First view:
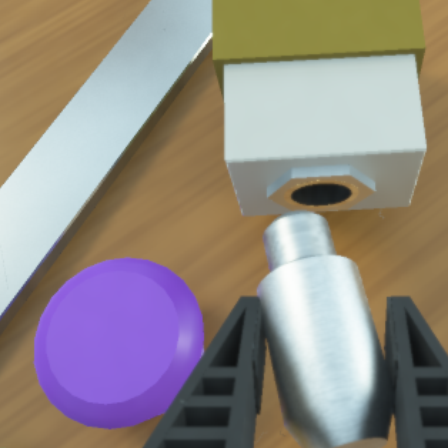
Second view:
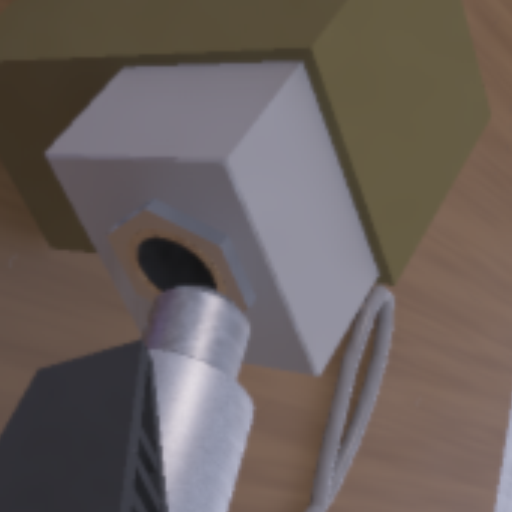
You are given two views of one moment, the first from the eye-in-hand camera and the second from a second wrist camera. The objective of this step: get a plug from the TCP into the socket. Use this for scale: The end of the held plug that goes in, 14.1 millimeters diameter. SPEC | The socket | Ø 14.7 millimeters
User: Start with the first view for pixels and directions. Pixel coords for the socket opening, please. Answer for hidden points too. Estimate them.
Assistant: (321, 194)
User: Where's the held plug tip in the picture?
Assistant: (293, 223)
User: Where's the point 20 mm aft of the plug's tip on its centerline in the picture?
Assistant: (314, 308)
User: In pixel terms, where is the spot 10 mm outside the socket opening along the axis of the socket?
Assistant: (323, 234)
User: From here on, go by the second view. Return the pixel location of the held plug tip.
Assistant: (204, 306)
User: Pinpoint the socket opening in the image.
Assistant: (176, 271)
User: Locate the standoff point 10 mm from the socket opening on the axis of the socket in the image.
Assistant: (143, 315)
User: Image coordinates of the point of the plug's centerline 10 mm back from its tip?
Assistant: (185, 367)
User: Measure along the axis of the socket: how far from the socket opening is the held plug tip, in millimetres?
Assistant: 12.2 mm
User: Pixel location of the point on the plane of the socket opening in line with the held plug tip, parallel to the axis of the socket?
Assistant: (245, 248)
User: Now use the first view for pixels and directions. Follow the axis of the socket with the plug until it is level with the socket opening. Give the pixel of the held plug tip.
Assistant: (290, 170)
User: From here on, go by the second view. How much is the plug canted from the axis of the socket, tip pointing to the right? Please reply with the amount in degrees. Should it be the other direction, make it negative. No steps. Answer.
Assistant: -14.5
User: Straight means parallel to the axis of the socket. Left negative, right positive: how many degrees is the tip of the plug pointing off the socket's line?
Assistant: -14.5°
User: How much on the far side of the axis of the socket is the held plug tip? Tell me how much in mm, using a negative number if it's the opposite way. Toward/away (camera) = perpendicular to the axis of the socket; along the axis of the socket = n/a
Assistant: -15.8
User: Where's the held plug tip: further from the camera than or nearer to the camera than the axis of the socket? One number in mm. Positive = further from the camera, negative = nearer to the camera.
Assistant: -15.8
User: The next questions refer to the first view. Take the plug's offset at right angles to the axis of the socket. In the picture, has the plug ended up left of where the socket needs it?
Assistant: Yes
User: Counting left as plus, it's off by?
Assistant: 6.6 mm
